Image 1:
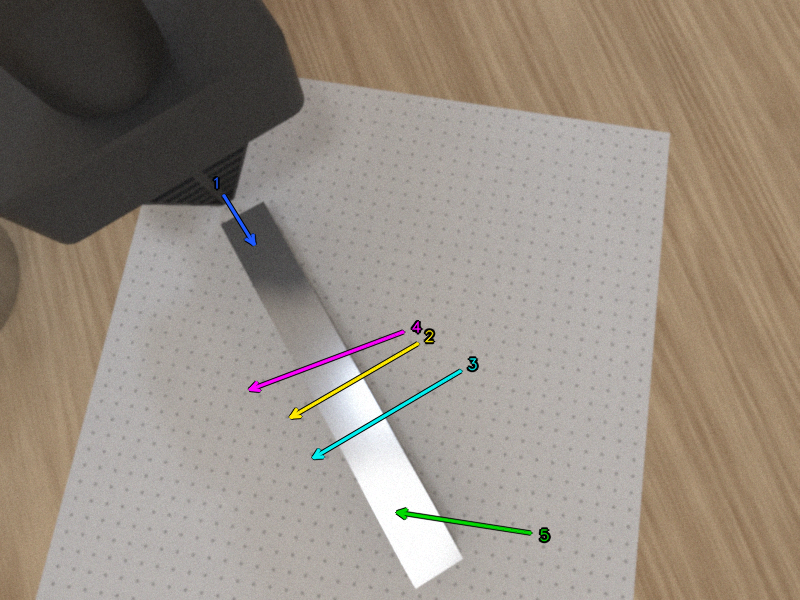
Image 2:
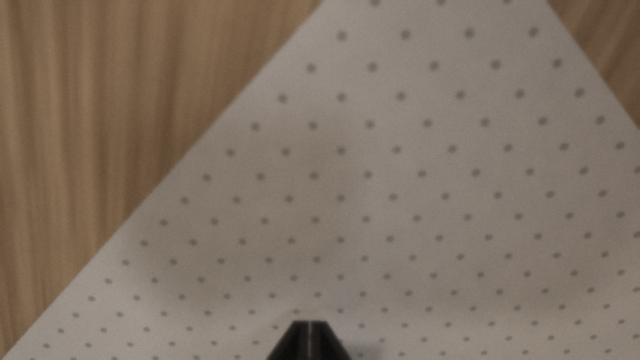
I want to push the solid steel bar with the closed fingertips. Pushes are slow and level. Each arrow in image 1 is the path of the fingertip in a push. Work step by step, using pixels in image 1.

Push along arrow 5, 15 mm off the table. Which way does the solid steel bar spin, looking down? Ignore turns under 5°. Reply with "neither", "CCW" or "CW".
Center of mass: (337, 382)
Path: (530, 532) to (397, 512)
Looking along the push, its line passes 56 mm left of the center of mass.
Pushing on the left turns it clockwise.
Answer: CW
